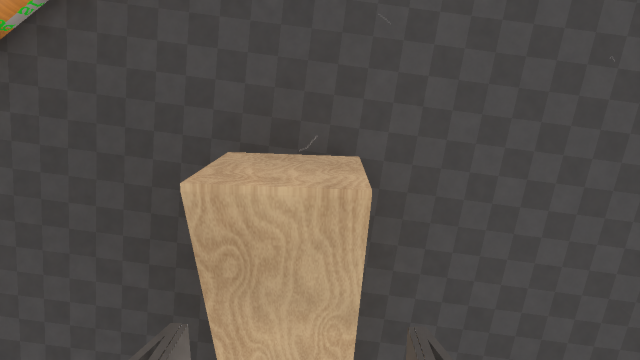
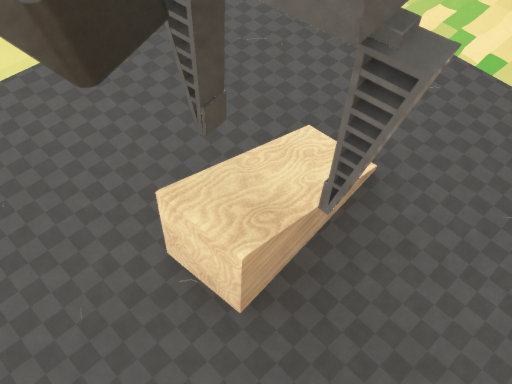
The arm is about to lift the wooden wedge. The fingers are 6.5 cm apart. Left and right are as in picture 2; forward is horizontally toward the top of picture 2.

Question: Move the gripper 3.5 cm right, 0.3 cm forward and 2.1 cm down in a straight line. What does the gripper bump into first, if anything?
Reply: The wooden wedge
